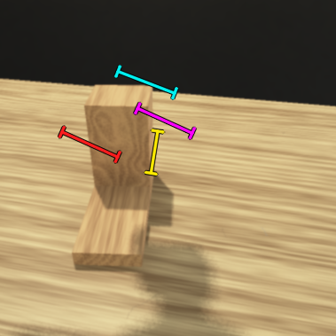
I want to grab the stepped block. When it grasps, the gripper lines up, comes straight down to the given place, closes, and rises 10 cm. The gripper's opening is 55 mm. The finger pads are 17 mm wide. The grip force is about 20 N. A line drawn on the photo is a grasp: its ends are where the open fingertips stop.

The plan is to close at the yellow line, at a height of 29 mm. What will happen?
It's held firmly, and lifts cleanly.
